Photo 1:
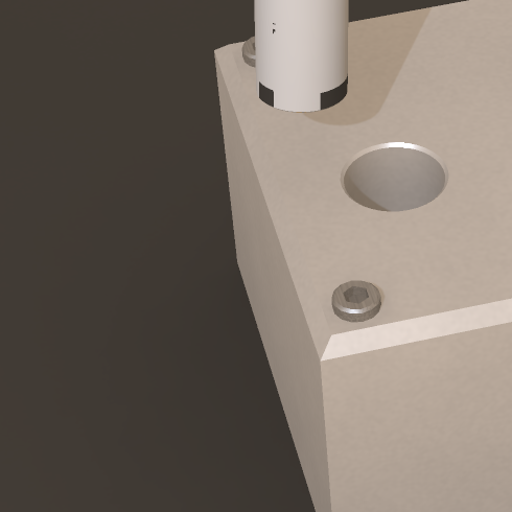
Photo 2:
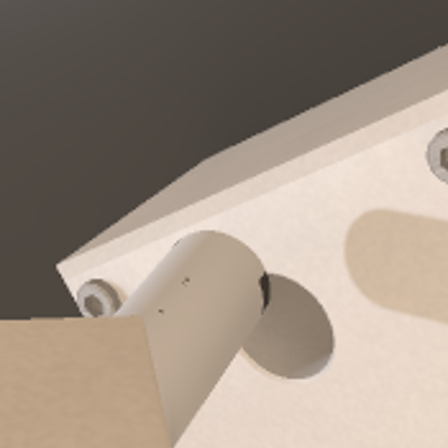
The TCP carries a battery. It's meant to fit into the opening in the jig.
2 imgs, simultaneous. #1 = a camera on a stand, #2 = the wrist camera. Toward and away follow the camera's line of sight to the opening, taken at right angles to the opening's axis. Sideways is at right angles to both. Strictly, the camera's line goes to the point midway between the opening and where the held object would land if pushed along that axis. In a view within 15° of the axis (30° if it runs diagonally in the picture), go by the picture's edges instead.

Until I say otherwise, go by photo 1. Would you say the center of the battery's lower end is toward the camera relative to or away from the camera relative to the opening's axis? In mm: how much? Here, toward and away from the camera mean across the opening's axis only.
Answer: 3.0 mm away

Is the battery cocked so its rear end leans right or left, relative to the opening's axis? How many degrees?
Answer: 3° right

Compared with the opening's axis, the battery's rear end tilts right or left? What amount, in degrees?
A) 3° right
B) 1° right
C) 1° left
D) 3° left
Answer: A

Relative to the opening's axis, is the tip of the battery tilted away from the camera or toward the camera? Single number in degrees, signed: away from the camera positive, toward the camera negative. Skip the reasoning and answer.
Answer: -8

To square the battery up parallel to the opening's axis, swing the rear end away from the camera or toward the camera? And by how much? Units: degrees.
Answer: 8° toward

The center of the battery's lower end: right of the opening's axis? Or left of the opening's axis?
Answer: left

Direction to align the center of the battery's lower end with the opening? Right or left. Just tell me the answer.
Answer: right
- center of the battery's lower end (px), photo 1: [301, 92]
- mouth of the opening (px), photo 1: [394, 176]
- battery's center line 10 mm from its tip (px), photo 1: [301, 13]
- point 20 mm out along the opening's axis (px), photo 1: [389, 36]
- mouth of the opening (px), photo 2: [278, 328]
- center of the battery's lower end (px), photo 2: [219, 278]
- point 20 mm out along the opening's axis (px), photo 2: [182, 424]
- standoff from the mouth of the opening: 10.8 mm
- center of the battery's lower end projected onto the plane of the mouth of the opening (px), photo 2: [269, 235]
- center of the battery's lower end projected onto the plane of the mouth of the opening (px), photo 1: [307, 165]

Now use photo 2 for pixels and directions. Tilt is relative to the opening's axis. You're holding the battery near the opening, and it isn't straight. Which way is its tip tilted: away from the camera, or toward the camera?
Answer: away

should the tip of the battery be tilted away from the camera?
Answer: no
